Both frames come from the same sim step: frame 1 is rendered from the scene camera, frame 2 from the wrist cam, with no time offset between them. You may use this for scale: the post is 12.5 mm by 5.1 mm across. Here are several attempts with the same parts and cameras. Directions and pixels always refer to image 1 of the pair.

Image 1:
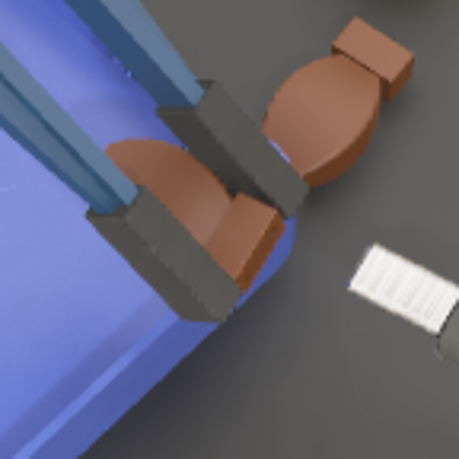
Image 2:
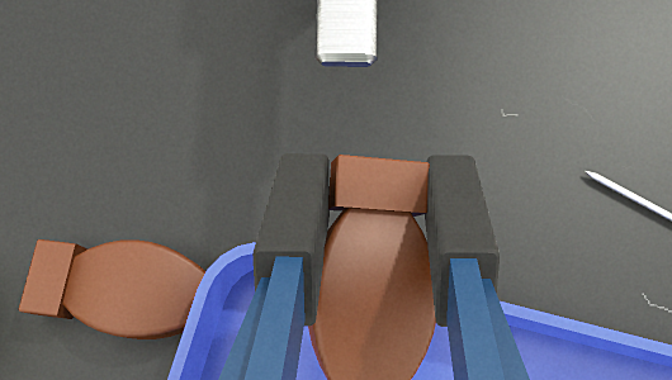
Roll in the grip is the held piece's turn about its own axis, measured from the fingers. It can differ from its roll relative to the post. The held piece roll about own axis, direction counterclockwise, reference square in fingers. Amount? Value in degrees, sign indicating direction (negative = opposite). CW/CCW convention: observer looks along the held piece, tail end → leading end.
-11
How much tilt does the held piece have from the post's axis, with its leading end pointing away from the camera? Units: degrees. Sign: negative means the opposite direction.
-8
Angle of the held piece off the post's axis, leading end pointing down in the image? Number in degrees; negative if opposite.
0
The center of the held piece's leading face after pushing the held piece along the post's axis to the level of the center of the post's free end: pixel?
(341, 294)

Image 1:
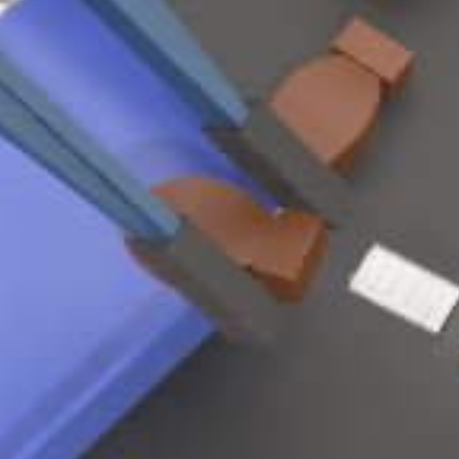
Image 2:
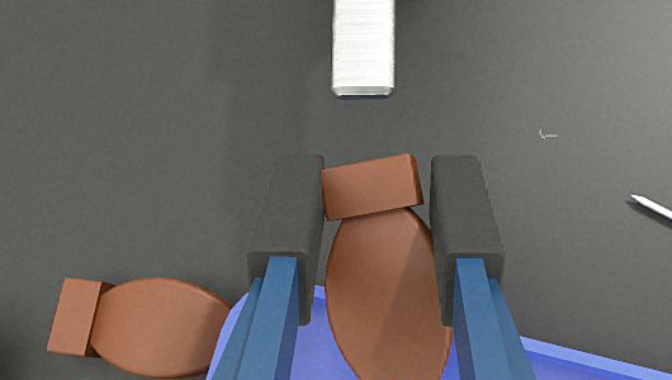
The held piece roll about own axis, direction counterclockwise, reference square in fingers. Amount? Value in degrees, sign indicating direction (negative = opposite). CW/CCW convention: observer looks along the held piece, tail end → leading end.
9
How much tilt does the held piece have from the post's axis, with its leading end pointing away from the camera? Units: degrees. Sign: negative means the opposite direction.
-7
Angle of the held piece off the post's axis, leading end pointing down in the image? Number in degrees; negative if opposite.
-14
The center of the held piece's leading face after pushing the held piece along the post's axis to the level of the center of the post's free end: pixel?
(355, 282)
